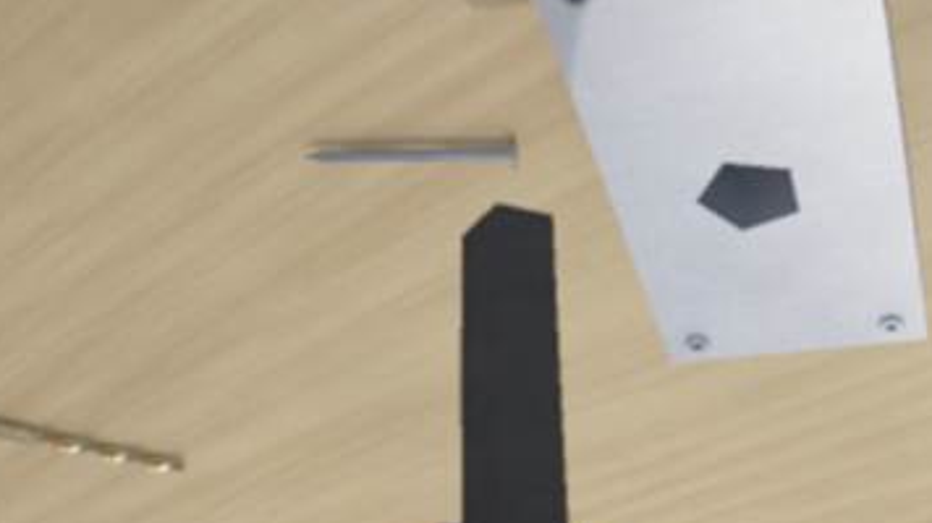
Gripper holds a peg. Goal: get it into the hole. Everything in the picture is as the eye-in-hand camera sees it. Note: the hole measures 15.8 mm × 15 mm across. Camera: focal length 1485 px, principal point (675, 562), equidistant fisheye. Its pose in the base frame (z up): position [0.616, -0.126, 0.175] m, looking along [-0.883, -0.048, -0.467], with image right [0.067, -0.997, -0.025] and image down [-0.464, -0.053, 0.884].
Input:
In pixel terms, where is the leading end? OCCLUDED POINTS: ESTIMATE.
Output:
(511, 231)
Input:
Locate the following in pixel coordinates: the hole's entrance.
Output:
(750, 195)
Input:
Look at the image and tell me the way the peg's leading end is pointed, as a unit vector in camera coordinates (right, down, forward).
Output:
[-0.08, -0.86, 0.51]
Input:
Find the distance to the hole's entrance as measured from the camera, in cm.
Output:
21.8 cm
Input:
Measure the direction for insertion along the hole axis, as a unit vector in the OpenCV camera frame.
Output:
[0.02, -0.88, 0.47]
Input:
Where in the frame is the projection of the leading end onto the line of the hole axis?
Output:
(750, 256)
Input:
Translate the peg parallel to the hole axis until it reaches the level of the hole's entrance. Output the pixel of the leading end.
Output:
(519, 170)
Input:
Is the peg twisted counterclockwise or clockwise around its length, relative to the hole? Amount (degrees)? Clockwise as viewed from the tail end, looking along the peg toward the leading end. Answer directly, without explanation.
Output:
clockwise, 18 degrees
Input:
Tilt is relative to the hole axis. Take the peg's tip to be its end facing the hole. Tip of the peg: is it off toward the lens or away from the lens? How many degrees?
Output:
Away from the lens, 3°
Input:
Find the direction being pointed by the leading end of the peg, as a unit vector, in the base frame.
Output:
[-0.05, 0.11, -0.99]
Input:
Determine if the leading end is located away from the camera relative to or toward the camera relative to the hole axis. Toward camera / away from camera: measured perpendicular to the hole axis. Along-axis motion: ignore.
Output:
toward
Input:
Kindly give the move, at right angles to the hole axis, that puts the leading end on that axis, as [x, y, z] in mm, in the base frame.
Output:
[-2.6, -33.5, 0.0]
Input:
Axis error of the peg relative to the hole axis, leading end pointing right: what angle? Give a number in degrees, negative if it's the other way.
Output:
-6
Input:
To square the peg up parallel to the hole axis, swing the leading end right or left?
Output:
right
